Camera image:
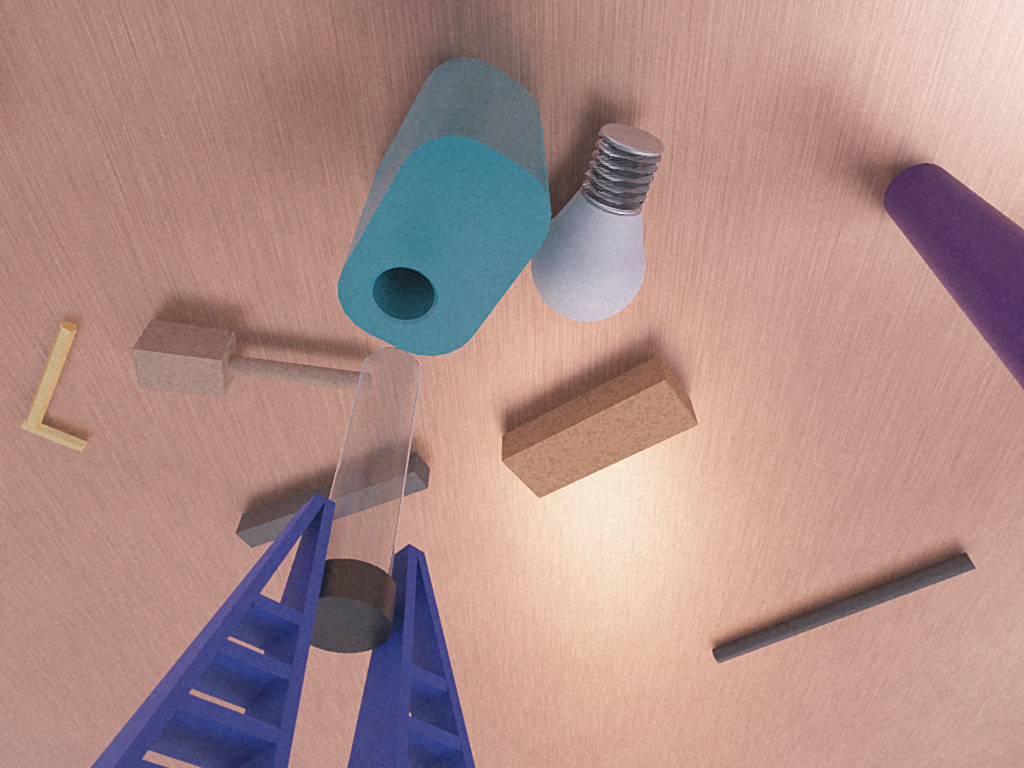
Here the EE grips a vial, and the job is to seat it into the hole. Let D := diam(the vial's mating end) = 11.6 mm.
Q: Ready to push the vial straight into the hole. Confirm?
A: Yes. It's lined up and straight, so push it straight in.
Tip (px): (392, 368)
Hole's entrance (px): (403, 296)
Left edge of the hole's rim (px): (372, 289)
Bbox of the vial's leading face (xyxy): [366, 347, 418, 388]
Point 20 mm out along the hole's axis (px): (392, 349)
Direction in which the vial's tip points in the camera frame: [0.00, -0.64, 0.77]
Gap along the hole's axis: 24.9 mm
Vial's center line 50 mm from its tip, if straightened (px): (350, 580)
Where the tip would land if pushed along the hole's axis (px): (406, 299)
